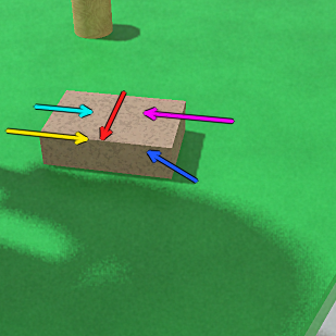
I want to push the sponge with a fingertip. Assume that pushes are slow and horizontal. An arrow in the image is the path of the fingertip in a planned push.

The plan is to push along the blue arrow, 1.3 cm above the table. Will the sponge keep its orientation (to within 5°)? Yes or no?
Yes

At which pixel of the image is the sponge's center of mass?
[116, 131]

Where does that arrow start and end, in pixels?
From [195, 180] to [149, 152]
